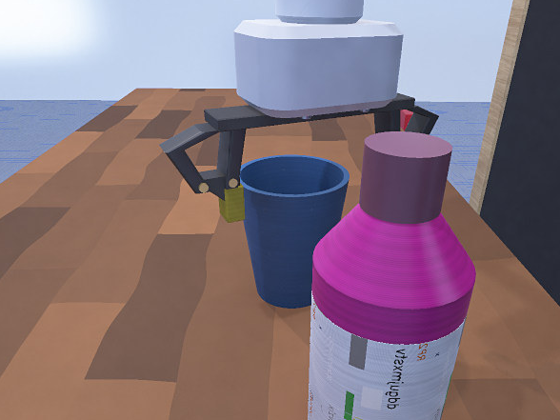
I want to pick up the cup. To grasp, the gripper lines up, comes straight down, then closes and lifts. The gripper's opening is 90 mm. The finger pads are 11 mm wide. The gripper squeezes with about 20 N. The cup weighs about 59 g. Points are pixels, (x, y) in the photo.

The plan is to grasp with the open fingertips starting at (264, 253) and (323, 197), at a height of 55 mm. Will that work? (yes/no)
yes
